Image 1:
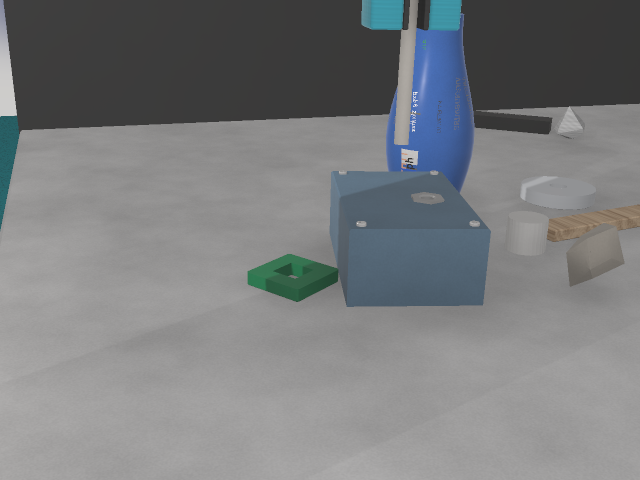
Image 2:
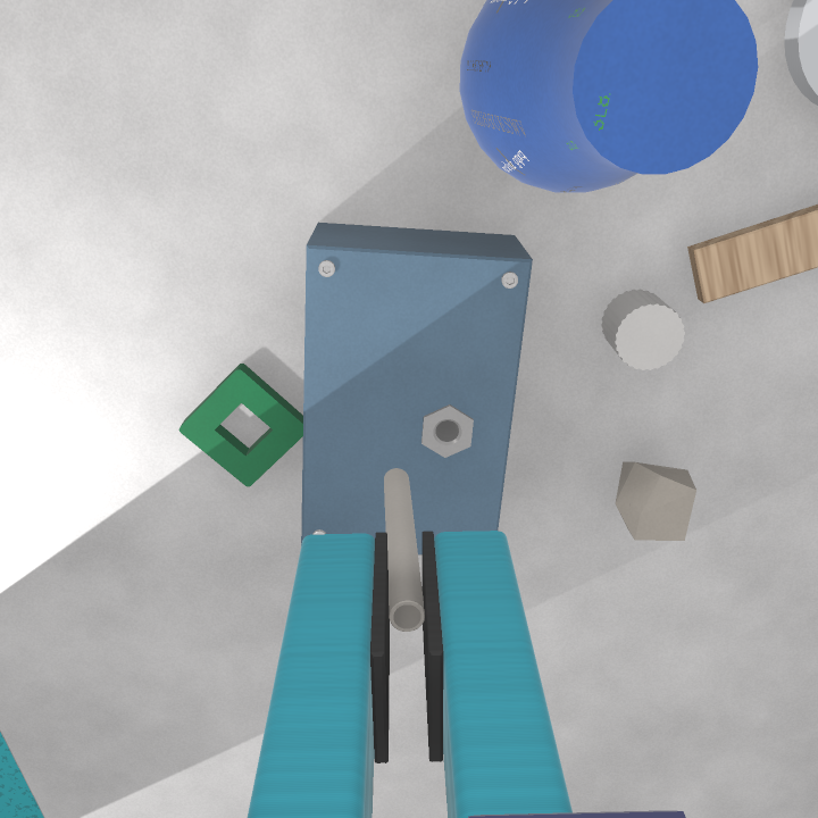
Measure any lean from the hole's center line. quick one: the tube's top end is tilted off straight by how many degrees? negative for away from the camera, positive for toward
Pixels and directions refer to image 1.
-5°

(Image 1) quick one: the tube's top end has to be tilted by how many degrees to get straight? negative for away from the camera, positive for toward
+5°

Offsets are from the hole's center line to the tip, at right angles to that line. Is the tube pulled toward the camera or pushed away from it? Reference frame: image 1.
pulled

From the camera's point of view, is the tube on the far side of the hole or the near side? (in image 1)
The near side

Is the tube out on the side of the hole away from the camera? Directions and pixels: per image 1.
No

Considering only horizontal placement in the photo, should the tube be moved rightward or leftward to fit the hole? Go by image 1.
It should be moved rightward.

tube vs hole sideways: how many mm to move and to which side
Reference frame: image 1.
13.4 mm, right

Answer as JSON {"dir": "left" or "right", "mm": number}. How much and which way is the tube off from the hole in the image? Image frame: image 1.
{"dir": "left", "mm": 13.4}
